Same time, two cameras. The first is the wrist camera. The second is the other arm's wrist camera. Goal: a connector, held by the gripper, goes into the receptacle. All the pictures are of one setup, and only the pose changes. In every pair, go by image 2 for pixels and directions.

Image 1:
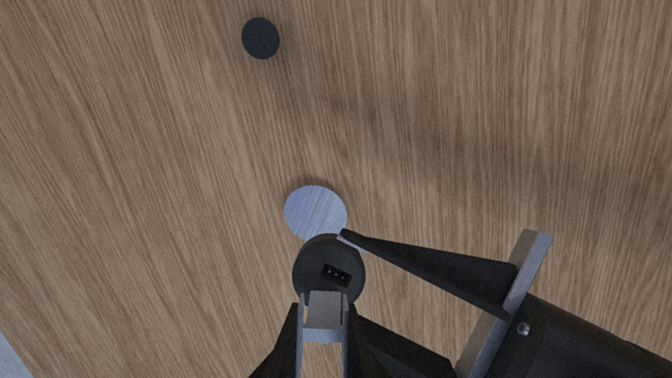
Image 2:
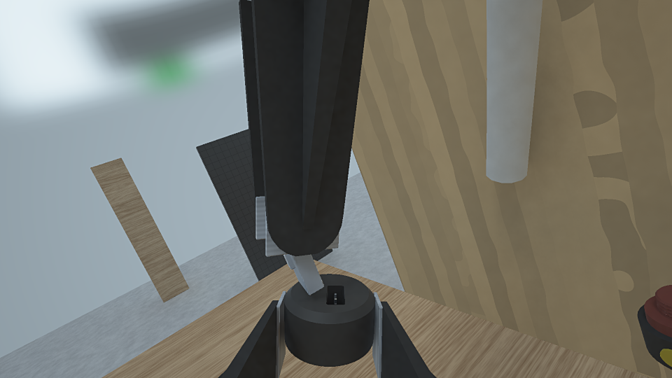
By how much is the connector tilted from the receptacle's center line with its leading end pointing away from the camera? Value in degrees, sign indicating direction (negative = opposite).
6
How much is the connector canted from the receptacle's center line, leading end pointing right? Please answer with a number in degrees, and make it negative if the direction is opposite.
20
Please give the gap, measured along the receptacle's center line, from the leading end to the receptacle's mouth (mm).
3.4 mm

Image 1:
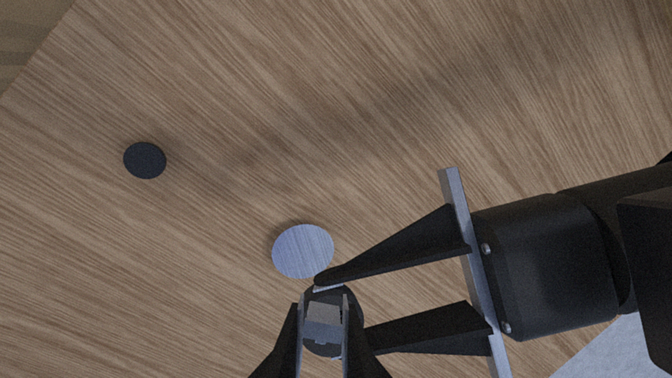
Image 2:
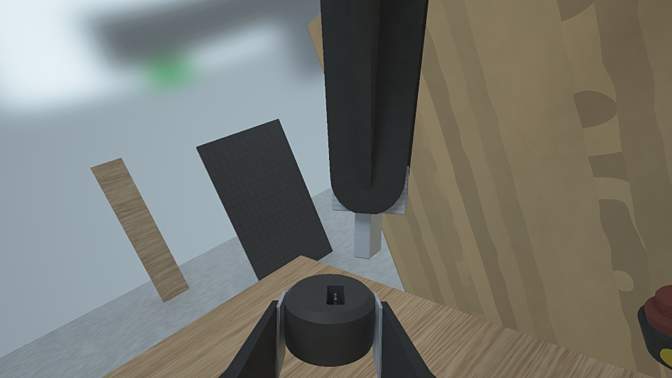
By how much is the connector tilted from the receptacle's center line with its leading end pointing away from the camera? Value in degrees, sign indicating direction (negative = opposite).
-5
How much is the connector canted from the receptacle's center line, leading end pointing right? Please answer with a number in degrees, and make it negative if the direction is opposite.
0
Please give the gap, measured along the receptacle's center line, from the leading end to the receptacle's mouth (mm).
13.1 mm

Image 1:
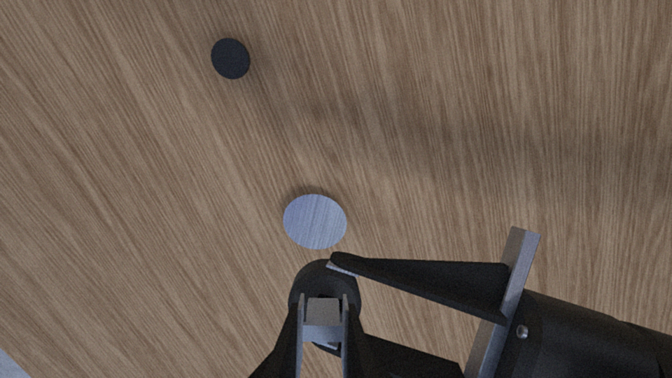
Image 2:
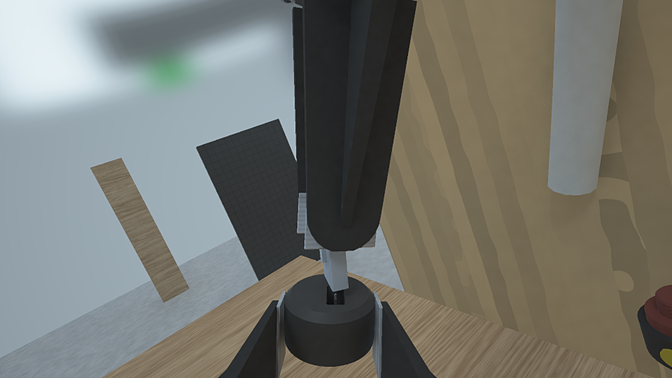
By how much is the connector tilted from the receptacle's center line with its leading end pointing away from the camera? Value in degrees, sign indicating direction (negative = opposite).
3
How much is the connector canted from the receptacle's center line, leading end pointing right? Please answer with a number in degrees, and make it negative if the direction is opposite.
6
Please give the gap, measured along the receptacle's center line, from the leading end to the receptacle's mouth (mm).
2.7 mm
